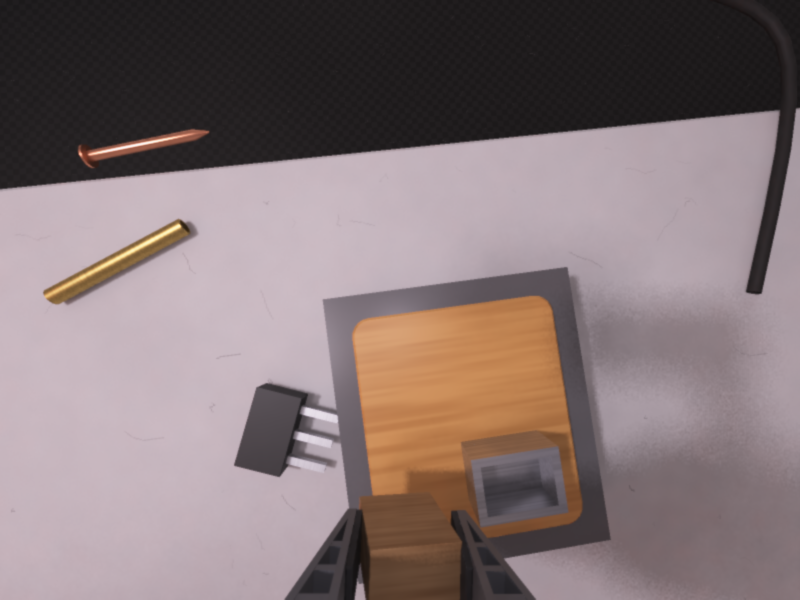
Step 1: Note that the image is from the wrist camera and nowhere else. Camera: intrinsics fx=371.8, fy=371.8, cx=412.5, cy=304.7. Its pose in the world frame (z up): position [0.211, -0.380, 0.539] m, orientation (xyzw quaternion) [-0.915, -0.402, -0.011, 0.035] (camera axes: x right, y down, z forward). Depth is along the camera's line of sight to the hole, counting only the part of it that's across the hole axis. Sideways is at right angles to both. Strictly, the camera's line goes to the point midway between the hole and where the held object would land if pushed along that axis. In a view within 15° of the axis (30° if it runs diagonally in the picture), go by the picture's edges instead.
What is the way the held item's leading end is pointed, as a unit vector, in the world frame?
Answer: [-0.10, -0.15, -0.98]
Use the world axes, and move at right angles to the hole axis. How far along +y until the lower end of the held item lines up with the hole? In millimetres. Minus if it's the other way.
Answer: 38.0
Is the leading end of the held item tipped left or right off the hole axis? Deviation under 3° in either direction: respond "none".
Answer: Left
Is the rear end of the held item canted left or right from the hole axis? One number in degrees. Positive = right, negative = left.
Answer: 10
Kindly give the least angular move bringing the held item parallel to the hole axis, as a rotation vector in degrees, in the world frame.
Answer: [9, -6, 0]
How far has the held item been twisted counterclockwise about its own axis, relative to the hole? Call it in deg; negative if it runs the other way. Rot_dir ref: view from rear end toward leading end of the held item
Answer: -10
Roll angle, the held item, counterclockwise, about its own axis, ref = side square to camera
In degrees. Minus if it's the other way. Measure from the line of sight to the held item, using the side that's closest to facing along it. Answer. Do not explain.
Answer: -22
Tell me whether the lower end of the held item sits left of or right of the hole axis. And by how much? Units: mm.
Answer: 45.1 mm left
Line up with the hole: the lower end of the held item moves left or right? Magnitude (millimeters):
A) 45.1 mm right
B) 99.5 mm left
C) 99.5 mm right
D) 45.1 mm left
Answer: A
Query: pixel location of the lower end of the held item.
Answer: (394, 517)
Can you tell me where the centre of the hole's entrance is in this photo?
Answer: (519, 486)
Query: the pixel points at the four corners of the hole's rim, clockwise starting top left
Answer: (480, 467), (551, 456), (558, 505), (487, 517)
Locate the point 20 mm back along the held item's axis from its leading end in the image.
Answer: (406, 550)
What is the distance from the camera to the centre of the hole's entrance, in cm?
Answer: 15.5 cm
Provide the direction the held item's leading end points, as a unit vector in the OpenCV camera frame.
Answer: [-0.22, 0.08, 0.97]
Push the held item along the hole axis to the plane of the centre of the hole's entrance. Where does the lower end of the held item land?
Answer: (394, 508)
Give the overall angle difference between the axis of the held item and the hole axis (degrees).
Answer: 10
